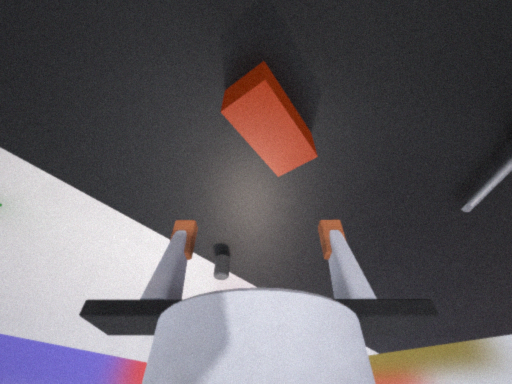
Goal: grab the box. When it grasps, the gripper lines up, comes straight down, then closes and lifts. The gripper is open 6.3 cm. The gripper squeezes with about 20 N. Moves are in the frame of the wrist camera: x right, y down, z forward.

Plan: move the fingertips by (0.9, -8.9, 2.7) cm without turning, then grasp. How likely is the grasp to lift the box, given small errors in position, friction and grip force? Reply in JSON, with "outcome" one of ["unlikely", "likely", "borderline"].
{"outcome": "unlikely"}

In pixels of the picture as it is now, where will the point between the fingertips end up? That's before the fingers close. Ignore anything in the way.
(271, 75)

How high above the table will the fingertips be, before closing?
1.5 cm
